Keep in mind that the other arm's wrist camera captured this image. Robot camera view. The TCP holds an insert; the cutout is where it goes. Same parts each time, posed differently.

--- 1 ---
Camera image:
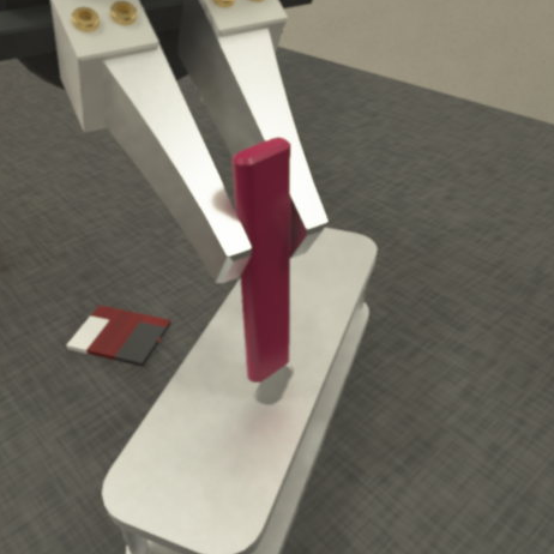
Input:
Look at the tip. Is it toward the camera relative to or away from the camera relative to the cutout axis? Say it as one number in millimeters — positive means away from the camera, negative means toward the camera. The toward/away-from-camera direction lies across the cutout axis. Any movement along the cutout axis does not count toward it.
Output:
-1
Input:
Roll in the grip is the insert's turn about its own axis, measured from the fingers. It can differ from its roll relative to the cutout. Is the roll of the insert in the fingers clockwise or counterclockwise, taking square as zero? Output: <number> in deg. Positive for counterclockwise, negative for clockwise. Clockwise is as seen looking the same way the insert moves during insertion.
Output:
+13
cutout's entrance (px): (273, 381)

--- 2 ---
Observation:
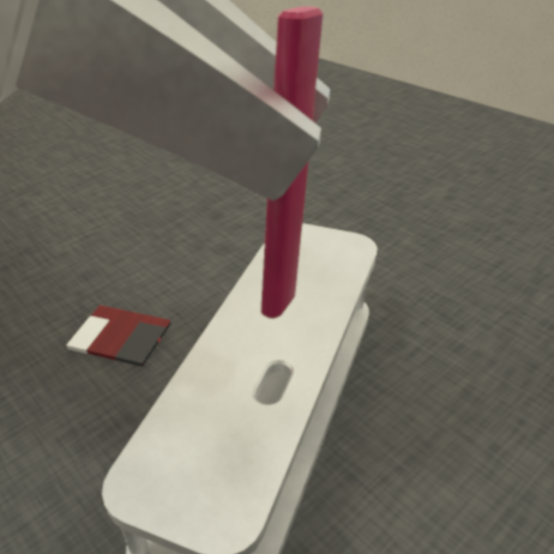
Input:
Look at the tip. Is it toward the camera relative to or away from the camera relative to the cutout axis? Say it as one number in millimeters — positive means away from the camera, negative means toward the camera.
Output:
-2
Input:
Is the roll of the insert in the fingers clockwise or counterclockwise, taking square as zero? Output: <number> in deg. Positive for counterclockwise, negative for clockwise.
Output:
-14
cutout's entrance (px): (273, 381)

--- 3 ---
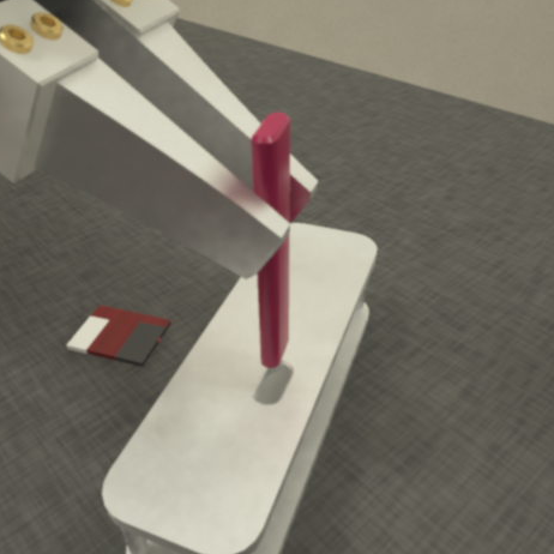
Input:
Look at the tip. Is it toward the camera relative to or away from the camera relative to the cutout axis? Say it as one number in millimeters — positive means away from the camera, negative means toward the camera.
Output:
+2
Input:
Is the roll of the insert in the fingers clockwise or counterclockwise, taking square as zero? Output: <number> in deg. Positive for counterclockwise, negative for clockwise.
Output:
+5
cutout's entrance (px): (273, 381)

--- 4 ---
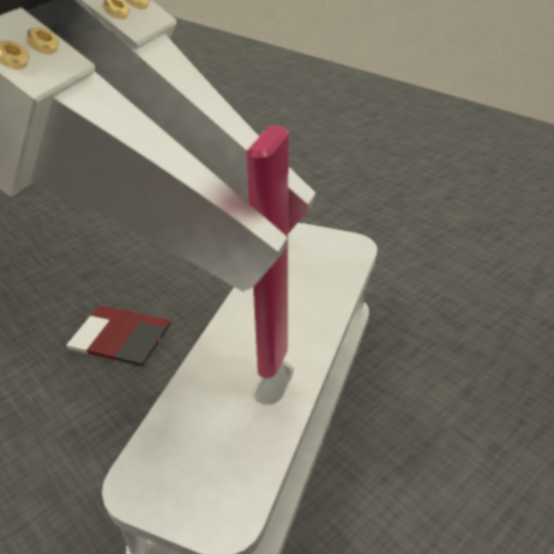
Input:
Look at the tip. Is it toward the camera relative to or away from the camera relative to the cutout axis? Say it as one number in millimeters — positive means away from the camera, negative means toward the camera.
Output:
0
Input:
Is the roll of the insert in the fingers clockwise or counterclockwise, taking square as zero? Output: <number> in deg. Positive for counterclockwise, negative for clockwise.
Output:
0
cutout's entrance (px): (273, 381)
